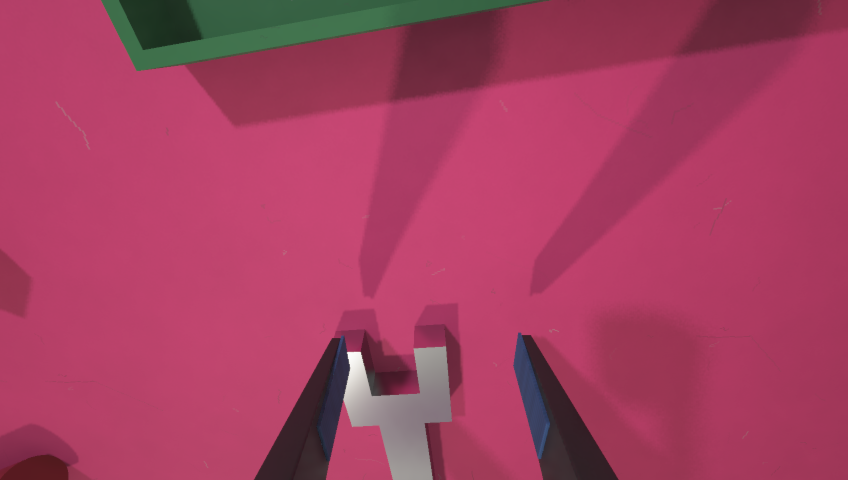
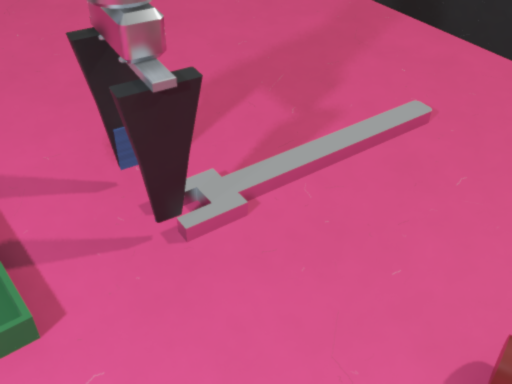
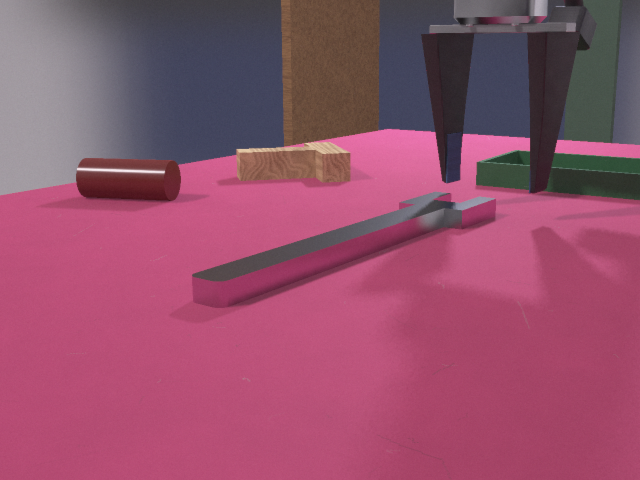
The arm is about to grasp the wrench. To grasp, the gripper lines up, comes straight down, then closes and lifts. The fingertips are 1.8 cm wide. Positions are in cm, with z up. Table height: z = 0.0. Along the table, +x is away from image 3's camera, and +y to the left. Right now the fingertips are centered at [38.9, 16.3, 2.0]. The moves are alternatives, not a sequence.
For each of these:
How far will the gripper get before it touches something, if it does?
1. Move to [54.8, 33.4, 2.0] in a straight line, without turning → About 19.2 cm
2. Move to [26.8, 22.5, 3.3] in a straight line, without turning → All the way
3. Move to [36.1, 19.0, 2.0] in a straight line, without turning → All the way
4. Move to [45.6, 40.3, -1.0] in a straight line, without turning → About 6.4 cm
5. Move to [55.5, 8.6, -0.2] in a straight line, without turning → About 9.4 cm
